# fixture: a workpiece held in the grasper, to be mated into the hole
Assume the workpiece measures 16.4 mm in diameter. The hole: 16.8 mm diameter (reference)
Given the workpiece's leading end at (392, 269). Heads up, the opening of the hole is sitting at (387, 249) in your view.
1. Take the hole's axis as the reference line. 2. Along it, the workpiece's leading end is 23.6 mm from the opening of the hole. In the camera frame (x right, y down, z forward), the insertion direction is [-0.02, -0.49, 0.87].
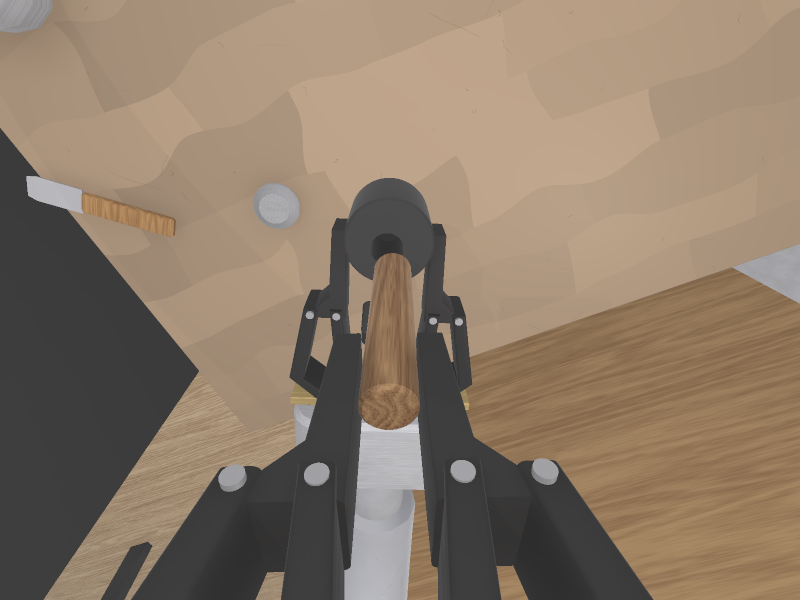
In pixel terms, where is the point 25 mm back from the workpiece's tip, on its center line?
(391, 295)
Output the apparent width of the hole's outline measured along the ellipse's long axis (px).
34 px
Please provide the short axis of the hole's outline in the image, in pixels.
31 px
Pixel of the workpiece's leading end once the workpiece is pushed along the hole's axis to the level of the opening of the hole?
(392, 249)
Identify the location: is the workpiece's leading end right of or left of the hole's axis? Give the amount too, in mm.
right, 2.8 mm
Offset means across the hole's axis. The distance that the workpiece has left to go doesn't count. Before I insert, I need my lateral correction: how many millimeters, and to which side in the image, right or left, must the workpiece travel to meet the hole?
2.8 mm, left
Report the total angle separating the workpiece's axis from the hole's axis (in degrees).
1°
